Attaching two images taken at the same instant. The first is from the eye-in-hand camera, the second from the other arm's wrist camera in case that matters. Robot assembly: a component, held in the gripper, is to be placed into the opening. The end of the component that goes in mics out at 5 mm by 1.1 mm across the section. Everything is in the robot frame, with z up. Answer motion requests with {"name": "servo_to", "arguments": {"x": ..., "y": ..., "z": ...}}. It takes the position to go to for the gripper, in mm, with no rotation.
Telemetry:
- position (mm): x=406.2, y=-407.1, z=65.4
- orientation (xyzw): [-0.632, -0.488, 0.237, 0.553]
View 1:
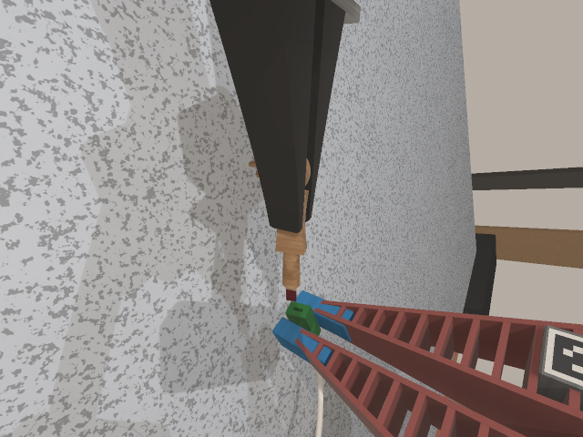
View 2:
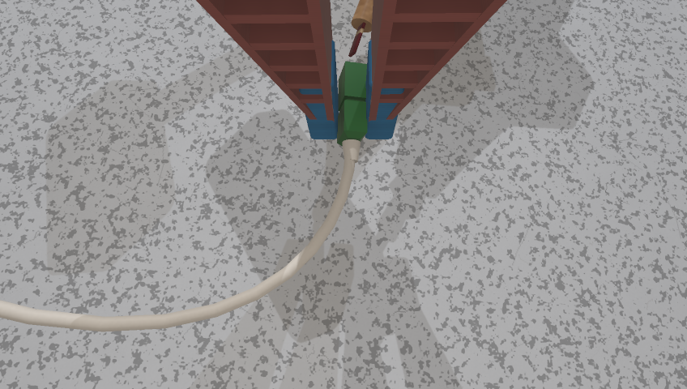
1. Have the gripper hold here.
{"name": "servo_to", "arguments": {"x": 406.2, "y": -407.1, "z": 65.4}}
